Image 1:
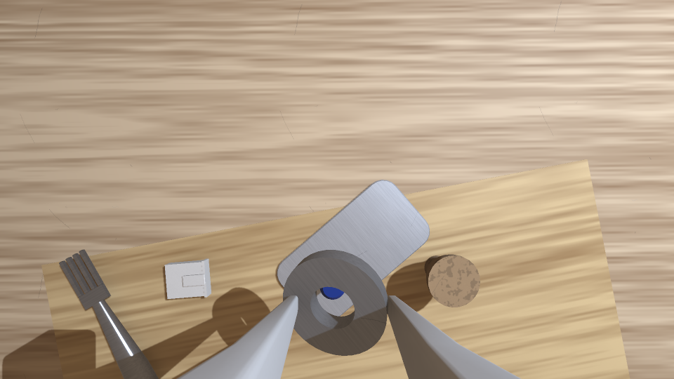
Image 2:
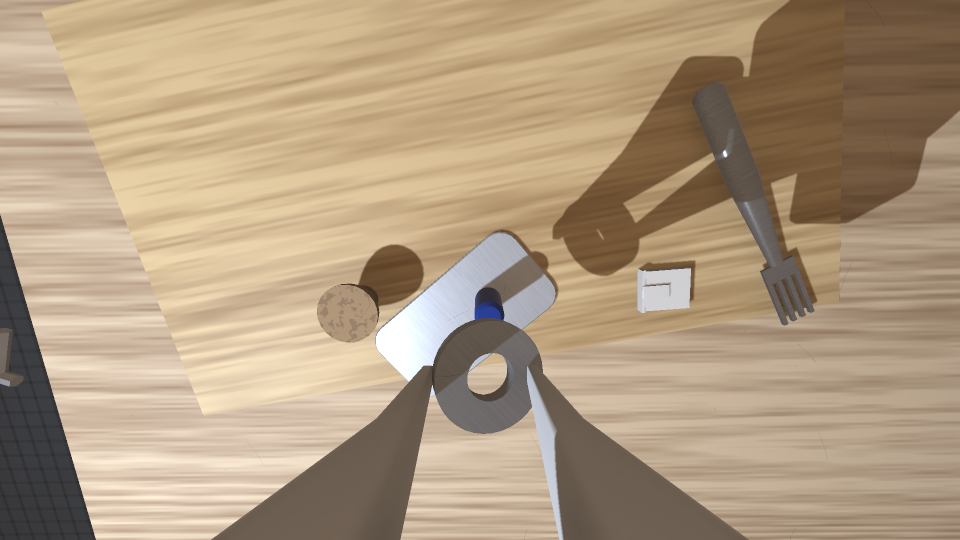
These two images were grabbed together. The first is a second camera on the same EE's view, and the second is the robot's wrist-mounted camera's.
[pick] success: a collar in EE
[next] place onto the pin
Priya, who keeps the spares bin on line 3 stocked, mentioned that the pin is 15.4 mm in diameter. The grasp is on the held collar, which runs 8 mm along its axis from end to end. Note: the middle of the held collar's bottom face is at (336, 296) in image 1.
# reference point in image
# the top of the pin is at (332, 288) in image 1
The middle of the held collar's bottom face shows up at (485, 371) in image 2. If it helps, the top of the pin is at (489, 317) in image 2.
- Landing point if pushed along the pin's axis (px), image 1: (336, 269)
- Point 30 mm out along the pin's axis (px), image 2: (491, 341)
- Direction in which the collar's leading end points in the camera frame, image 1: [0.26, -0.18, 0.95]

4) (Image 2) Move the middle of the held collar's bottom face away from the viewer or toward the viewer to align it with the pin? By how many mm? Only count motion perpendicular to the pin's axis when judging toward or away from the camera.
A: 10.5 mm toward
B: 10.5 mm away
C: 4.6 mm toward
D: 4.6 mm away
A

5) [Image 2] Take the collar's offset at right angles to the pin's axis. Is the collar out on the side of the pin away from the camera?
Yes

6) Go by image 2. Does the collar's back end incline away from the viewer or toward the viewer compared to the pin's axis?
Toward

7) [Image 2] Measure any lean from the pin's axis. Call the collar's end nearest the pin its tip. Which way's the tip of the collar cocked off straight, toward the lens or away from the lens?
Away
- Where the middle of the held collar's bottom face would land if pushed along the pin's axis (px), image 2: (484, 336)
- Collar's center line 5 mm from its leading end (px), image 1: (333, 304)

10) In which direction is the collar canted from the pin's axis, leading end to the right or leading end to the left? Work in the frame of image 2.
Left

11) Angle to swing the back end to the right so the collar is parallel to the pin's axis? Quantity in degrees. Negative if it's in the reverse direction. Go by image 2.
-15.7
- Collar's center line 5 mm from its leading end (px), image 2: (488, 375)
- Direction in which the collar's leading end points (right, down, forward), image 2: [-0.26, -0.02, 0.97]
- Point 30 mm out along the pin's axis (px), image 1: (331, 314)

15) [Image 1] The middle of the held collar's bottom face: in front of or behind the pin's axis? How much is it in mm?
10.7 mm in front

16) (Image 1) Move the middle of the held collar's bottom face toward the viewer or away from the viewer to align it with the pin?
Away

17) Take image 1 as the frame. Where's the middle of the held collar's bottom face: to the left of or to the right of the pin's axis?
Right
